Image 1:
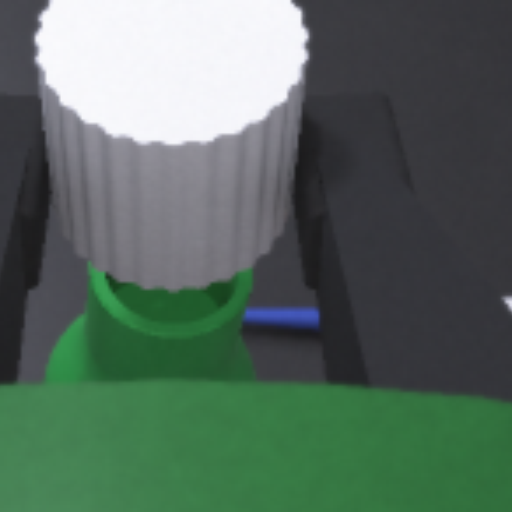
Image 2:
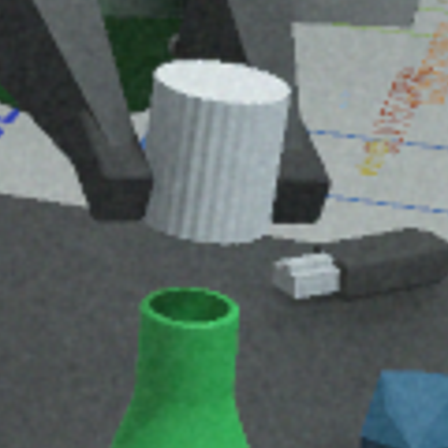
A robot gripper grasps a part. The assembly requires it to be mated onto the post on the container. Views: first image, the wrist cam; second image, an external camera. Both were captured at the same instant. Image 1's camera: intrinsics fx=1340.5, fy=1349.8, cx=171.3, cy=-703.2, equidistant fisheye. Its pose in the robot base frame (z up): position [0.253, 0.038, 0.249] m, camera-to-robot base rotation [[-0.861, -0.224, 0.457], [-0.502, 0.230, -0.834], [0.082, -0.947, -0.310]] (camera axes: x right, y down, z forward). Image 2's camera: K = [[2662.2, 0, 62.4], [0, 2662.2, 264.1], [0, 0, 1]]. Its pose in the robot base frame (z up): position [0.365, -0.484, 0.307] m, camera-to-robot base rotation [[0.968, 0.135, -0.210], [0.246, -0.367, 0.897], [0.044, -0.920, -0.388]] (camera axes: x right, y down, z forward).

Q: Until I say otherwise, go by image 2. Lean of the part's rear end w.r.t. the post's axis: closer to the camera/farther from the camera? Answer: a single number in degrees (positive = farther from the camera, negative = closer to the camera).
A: 2

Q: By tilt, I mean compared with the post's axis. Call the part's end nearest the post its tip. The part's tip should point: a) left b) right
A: b

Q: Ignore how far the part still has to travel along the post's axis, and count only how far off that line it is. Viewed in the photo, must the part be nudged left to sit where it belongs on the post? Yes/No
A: Yes

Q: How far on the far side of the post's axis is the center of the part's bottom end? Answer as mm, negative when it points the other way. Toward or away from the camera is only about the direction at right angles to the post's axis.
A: 1.0
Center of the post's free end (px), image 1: [172, 268]
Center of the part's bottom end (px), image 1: [171, 193]
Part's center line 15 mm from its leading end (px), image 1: [171, 111]
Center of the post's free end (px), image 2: [190, 306]
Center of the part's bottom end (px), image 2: [202, 219]
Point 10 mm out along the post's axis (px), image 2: [193, 256]
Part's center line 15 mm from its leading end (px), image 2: [213, 142]
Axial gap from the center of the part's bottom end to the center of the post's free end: 17.0 mm
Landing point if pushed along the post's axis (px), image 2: [196, 304]
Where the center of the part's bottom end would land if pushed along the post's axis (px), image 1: [159, 272]
